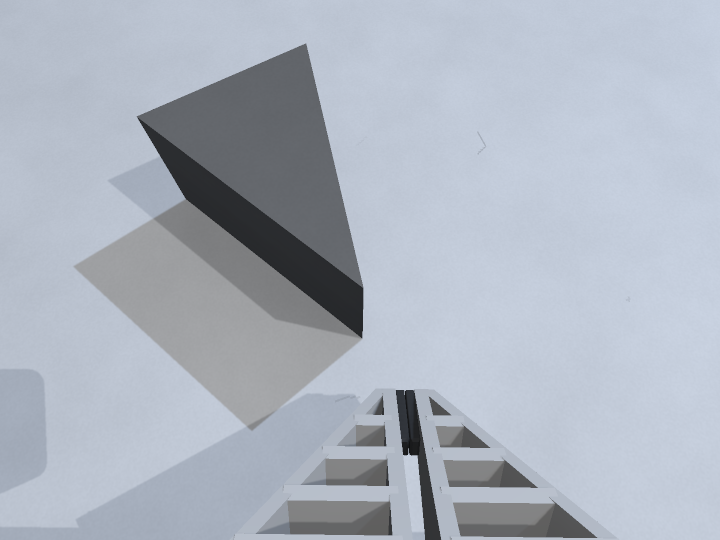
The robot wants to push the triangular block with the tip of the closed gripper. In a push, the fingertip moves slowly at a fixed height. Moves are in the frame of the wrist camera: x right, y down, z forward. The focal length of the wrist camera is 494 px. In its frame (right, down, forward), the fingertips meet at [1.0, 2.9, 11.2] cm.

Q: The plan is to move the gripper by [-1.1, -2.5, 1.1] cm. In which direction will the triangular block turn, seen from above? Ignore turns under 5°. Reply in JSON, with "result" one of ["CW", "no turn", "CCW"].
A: {"result": "no turn"}

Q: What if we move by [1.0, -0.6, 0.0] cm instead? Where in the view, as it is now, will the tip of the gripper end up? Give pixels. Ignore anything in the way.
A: [450, 368]

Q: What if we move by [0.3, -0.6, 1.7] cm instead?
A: [411, 357]

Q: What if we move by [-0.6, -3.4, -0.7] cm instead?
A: [378, 244]

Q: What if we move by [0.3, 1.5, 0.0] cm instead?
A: [417, 462]

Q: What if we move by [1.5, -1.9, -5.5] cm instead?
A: [578, 355]

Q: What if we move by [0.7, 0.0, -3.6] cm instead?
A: [470, 456]
